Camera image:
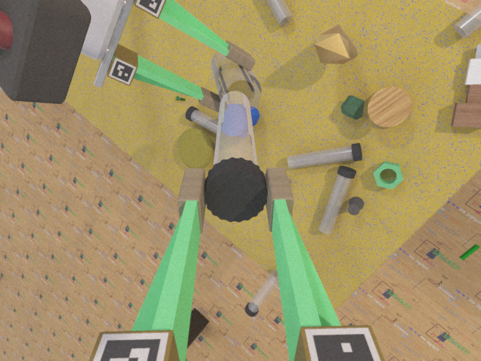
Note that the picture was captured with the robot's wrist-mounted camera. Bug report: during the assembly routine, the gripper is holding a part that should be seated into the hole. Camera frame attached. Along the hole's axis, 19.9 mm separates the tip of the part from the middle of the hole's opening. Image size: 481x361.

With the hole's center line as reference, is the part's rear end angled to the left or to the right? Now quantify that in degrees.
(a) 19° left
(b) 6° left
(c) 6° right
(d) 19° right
b

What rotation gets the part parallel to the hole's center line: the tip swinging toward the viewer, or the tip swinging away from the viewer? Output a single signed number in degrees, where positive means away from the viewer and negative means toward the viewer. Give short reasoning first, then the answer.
Tip at [234, 105]
50 mm back along its center line: [235, 131]
If it were straight, that would be at [246, 138]
The difference has a component of 10.0 px toward the viewer
At about 1.29 px/mm, that's 10.0 / 1.29 = 7.8 mm
Its rear end leans asin(7.8 / 50) = 9° that way, so its tip points away from the viewer
Answer: -9

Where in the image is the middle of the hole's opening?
[240, 94]

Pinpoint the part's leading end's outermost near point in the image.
[230, 92]

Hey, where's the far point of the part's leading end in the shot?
[239, 117]

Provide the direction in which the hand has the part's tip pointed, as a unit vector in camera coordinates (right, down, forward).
[-0.03, -0.55, 0.83]

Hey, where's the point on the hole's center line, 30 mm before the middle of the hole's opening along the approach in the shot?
[247, 110]

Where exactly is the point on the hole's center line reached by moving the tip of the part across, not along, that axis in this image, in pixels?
[245, 104]

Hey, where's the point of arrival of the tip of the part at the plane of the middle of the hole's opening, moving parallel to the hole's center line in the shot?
[231, 94]

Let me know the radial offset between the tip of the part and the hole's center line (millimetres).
8.3 mm
